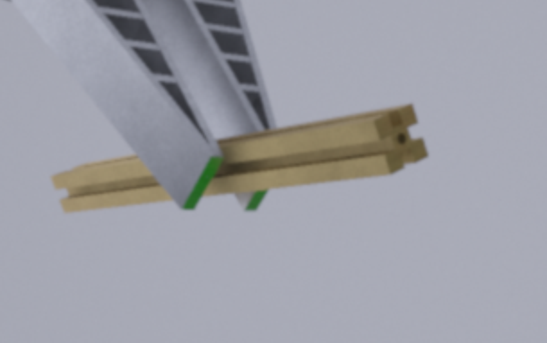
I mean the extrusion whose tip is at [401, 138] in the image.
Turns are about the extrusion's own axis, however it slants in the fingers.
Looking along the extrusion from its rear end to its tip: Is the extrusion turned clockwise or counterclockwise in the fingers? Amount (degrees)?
Clockwise, 22 deg
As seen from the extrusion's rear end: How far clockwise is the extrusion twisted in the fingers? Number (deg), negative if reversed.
+22
